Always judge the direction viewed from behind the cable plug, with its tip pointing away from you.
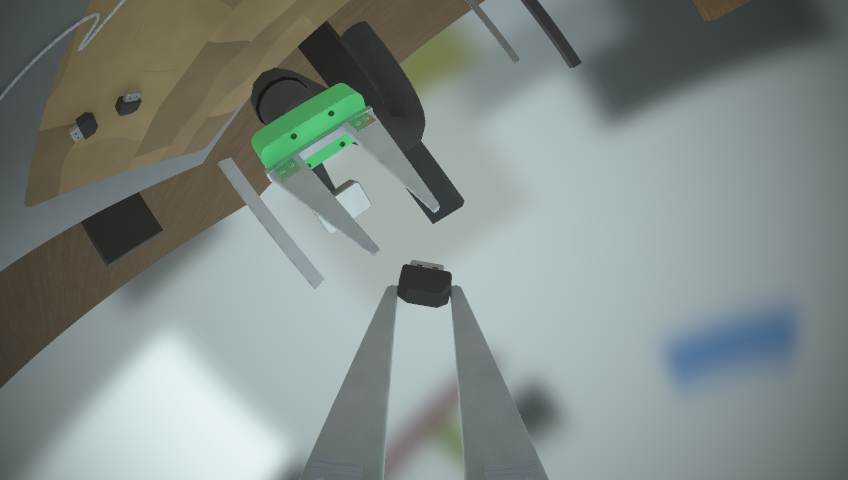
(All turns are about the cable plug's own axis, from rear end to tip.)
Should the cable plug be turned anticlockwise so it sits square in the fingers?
yes
